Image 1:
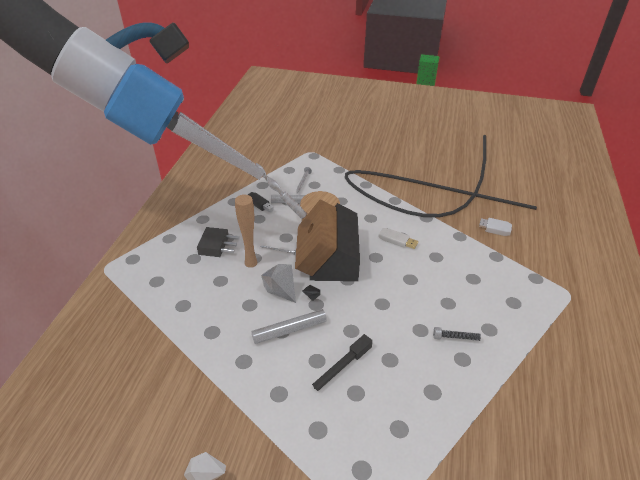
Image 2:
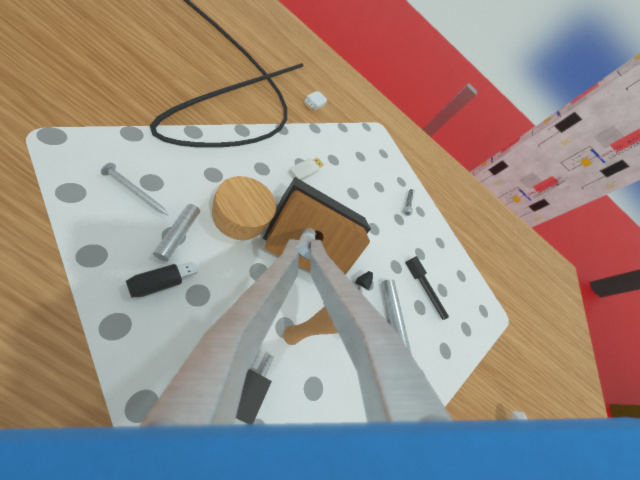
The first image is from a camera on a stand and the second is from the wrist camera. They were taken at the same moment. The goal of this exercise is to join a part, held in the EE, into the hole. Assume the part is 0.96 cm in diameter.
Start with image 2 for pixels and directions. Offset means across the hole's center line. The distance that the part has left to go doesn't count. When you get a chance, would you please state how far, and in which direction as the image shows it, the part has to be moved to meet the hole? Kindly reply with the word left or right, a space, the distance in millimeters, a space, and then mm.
right 5.4 mm

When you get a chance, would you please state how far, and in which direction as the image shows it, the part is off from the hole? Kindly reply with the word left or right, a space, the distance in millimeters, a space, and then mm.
left 5.4 mm

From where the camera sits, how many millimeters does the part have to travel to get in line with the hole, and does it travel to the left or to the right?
5.4 mm, to the right

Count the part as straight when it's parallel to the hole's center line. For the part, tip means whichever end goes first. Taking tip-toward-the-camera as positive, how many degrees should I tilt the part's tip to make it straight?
19 degrees

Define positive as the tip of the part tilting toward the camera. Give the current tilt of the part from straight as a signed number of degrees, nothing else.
-19

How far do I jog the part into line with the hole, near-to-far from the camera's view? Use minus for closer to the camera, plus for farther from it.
+9.0 mm

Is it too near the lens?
Yes
